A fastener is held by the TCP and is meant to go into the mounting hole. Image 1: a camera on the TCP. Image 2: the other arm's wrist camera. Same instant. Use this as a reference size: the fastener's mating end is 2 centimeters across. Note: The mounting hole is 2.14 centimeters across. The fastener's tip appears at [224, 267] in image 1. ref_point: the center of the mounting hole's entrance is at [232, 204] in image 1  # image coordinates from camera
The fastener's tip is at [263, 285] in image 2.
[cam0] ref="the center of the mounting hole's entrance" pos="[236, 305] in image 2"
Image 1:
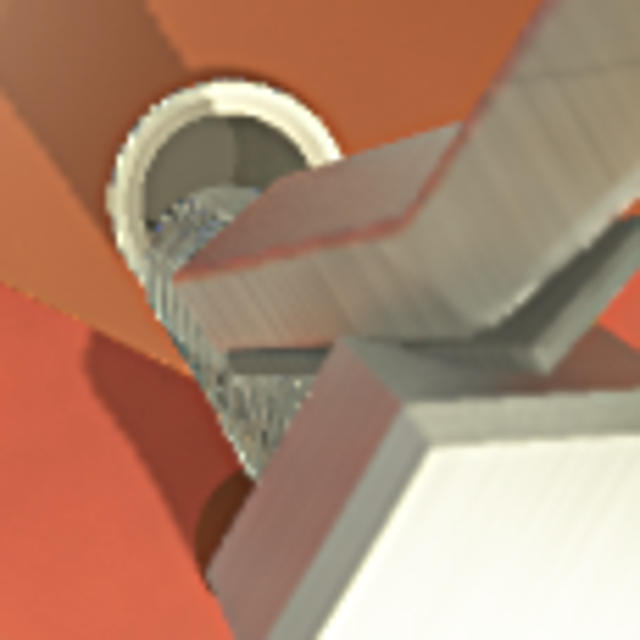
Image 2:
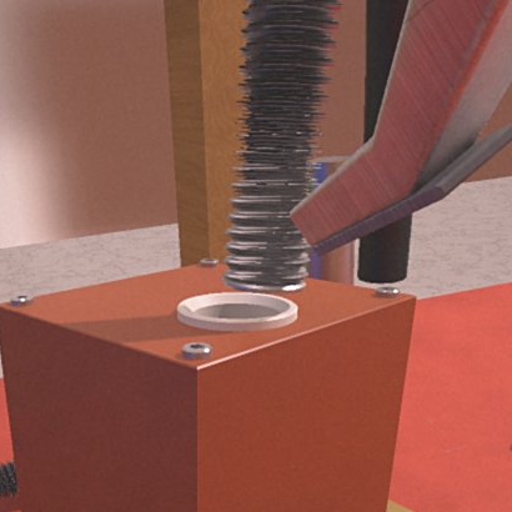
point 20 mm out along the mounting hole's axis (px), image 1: [262, 227]
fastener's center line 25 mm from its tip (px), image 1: [270, 320]
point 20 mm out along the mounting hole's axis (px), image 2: [239, 218]
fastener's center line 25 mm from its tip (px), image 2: [275, 169]
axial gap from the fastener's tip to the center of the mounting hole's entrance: 5 mm
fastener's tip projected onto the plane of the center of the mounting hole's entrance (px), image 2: [262, 309]
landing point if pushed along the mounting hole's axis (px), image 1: [217, 260]
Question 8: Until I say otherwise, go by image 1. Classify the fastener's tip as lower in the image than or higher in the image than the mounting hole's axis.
lower
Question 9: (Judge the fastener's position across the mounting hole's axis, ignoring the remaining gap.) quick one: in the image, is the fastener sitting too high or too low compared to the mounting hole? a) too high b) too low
b
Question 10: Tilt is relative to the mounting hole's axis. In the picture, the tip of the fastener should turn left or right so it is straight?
right
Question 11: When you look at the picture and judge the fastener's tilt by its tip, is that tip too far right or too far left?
The tip is too far left.
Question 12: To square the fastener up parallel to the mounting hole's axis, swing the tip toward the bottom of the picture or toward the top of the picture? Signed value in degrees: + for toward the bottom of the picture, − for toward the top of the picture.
3
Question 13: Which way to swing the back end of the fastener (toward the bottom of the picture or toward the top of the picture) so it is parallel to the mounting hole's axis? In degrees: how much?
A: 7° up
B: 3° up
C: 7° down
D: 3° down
B
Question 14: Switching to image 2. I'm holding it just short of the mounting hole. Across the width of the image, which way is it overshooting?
To the right.
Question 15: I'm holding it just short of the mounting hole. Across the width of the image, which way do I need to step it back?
To the left.
